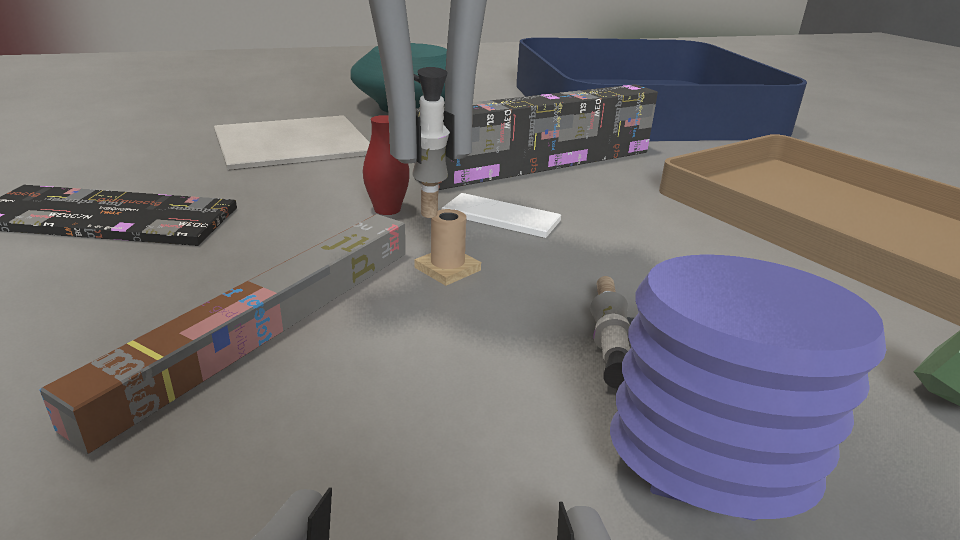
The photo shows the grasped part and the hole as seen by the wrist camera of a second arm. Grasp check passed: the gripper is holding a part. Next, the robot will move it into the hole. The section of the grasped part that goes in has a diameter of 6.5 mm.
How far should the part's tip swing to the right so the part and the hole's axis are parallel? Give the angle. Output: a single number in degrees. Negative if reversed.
+1
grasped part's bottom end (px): (429, 213)
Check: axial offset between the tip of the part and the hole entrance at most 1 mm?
yes
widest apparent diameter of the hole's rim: 18 px
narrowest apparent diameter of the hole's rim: 7 px
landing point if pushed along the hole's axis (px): (429, 215)
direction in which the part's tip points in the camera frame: [-0.07, 0.80, 0.60]
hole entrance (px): (448, 216)
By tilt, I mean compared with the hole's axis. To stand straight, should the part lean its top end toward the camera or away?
away
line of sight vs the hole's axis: 66°
